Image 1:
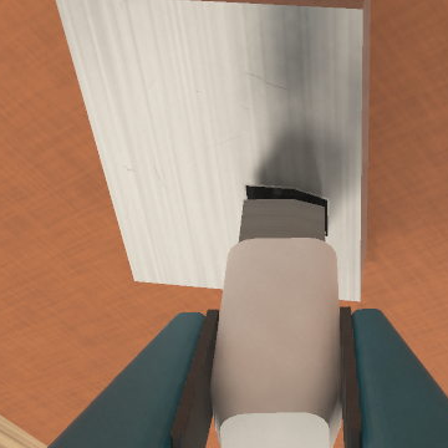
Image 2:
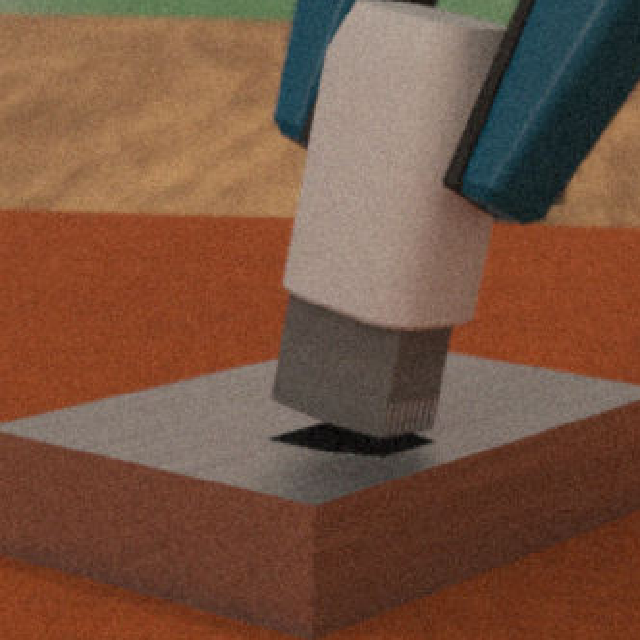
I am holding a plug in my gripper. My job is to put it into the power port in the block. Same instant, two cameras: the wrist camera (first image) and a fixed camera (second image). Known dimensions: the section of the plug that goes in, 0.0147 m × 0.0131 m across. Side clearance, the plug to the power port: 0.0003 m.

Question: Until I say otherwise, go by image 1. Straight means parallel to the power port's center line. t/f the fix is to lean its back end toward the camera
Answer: false
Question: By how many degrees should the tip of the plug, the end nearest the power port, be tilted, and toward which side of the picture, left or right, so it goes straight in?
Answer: 8° to the right
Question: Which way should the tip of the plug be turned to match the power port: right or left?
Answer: Right
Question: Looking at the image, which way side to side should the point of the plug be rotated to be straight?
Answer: Right
